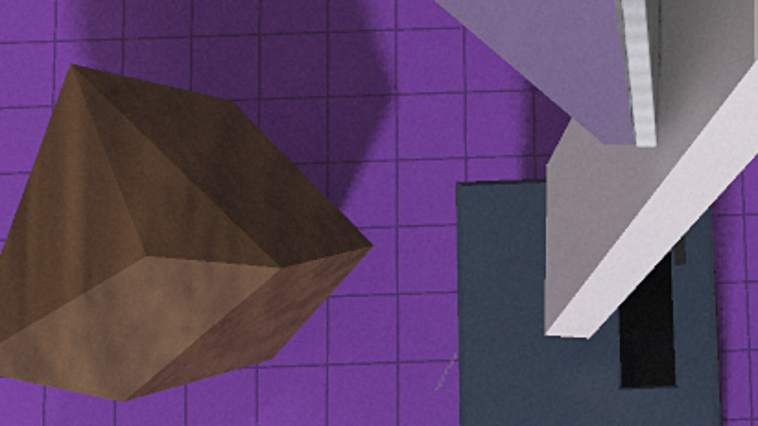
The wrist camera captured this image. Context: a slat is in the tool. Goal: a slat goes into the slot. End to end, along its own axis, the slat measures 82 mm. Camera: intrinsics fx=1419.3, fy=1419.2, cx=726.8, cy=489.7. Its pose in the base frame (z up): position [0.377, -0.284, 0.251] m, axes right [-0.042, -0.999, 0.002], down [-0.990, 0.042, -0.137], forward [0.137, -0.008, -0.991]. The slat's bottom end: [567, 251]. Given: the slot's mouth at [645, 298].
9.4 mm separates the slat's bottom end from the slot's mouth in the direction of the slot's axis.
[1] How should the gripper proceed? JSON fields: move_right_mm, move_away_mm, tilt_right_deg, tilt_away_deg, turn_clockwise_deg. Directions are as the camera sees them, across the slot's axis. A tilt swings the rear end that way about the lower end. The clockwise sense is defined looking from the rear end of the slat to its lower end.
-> {"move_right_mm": 8.0, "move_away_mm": -5.9, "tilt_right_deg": -17, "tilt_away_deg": 5, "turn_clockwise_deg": -2}
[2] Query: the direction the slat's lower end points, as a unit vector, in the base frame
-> [0.01, 0.30, -0.95]
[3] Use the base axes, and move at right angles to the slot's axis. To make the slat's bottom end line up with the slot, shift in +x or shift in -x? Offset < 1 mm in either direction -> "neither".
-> -x
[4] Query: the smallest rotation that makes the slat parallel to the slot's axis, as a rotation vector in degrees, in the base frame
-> [-17, 1, 0]
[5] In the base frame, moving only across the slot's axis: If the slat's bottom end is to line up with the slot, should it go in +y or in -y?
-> -y
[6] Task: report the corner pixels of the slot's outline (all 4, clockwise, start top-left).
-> [615, 213], [669, 211], [675, 384], [620, 386]
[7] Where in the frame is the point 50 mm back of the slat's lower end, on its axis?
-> [672, 96]
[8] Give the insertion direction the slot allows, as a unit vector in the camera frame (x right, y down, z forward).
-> [0.00, 0.14, 0.99]
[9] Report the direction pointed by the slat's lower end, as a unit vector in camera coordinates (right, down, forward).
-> [-0.30, 0.13, 0.94]
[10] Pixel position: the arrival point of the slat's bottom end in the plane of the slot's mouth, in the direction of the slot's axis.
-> [575, 273]
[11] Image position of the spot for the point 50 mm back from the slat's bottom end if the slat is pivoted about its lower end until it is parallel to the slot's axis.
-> [508, 86]
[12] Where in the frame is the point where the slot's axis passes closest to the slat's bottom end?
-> [641, 278]
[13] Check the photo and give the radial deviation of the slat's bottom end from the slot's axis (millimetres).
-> 9.9 mm
